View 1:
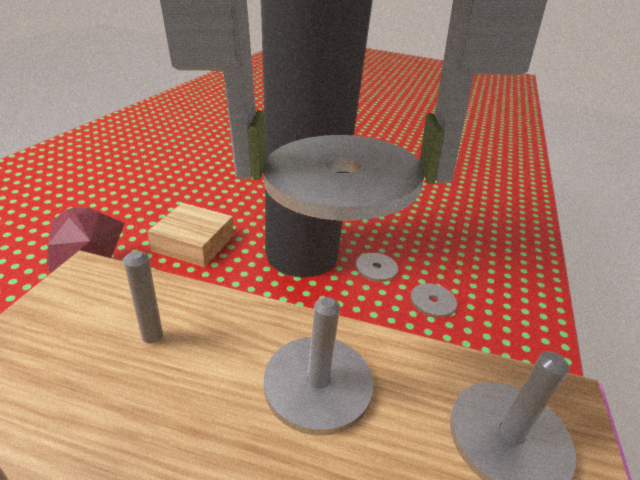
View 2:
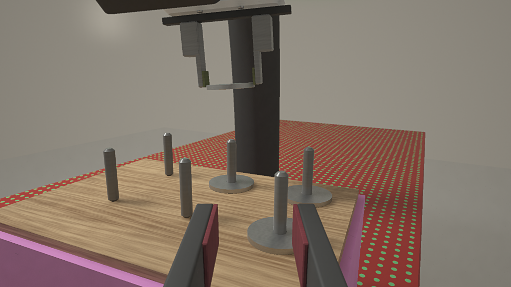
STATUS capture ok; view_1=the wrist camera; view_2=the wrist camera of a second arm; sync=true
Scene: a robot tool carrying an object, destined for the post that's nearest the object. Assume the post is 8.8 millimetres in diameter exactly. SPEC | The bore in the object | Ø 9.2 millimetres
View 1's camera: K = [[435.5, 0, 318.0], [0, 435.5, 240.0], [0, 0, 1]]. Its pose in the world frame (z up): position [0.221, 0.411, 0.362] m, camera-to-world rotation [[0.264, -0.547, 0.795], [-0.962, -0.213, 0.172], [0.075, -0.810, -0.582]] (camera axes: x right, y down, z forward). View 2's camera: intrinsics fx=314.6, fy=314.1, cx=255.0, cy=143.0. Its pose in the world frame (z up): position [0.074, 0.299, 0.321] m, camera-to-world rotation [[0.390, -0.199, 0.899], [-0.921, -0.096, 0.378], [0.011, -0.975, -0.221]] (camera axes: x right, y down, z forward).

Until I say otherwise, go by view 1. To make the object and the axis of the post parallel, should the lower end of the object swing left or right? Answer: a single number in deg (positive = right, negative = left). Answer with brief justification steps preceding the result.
Lower end at (342,178)
10 mm back along its center line: (344,144)
If it were straight, that would be at (346,144)
The difference has a component of 2.8 px left
At about 3.85 px/mm, that's 2.8 / 3.85 = 0.7 mm
Its upper end leans asin(0.7 / 10) = 4° that way, so its lower end points right
Final answer: -4
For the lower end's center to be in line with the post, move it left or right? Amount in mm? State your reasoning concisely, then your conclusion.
Lower end at (342,178), post at (327,302)
Gap along the axis ≈ 46.4 mm
Pushed straight on, it lands at (327,302)
Its miss has a component of 0.1 px left
Scale that way ≈ 2.99 px/mm
Offset = 0.1 / 2.99 = 0.0 mm
Final answer: 0.0 mm
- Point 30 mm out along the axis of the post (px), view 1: (336,228)
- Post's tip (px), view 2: (231,139)
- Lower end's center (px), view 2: (231,88)
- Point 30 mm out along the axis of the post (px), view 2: (231,106)
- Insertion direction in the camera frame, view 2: [-0.01, 0.98, 0.22]
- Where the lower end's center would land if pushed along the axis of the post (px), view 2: (231,139)
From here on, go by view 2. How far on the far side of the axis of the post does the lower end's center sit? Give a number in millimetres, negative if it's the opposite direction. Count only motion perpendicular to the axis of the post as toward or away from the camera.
-0.1
